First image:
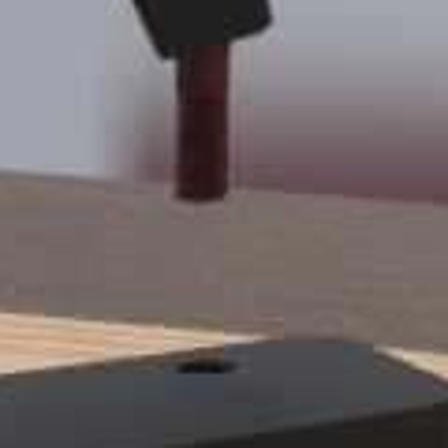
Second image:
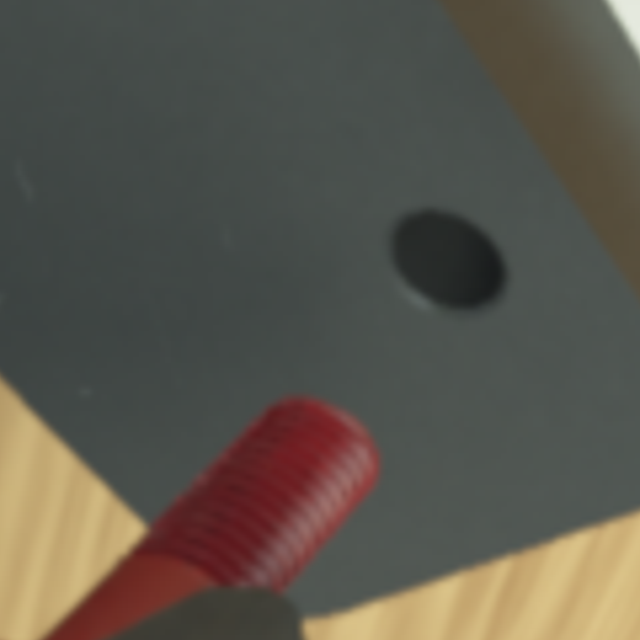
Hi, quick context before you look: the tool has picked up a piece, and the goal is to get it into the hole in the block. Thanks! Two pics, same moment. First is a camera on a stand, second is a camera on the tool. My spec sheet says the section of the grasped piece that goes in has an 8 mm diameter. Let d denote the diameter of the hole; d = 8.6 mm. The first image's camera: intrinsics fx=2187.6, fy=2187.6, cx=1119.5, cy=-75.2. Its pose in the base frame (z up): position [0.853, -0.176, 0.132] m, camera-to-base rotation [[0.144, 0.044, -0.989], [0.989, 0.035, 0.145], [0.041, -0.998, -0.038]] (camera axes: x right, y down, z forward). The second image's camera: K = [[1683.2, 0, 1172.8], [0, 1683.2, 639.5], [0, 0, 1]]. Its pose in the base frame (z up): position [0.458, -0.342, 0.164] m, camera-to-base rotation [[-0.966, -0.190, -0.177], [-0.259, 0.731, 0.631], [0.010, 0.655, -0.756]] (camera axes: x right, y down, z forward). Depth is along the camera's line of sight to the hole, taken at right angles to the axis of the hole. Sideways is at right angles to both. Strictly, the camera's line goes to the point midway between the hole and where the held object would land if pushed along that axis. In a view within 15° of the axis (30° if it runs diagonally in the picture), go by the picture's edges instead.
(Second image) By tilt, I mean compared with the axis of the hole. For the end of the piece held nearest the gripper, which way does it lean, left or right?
left

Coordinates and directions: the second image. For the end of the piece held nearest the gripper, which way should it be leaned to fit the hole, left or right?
right

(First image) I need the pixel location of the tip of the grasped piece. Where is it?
(201, 196)

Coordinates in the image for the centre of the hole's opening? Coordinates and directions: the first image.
(206, 366)

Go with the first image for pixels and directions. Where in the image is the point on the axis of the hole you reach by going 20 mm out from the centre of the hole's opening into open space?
(209, 240)

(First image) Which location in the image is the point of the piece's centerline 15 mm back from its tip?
(202, 103)

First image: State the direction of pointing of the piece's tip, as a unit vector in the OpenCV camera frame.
[-0.09, 0.98, 0.17]

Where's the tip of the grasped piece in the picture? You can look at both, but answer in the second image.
(323, 444)

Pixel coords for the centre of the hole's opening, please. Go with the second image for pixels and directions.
(445, 265)

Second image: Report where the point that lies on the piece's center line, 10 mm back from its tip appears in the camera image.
(240, 535)

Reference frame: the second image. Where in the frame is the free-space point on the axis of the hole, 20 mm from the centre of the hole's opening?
(354, 405)

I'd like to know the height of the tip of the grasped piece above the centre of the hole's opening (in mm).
27

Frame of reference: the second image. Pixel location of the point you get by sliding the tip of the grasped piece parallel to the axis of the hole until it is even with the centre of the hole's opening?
(450, 249)

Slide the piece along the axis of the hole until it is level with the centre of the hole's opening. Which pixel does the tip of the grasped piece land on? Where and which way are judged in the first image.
(197, 365)
